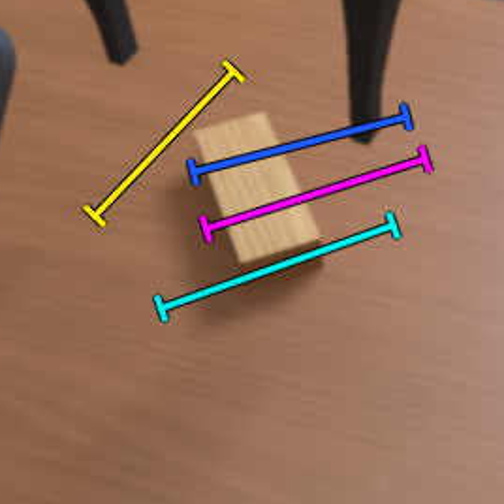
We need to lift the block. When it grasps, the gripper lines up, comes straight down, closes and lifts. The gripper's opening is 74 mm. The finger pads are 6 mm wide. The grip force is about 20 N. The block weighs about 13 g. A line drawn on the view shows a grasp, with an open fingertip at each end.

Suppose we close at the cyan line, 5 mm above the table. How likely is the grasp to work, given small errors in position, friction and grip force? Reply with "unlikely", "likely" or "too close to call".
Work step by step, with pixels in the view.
Open fingertips: [161, 308] and [393, 225]
Way in: clear.
The fingers overlap it by 10 mm from their tips.
Width at the pads: 24 mm
Once gripped, the pads press on it head-on.
Weight: about 13 g
Center of mass: [256, 197], 28 mm horizontally from the middle of where it's gripped
The pads can hold that.
Answer: likely
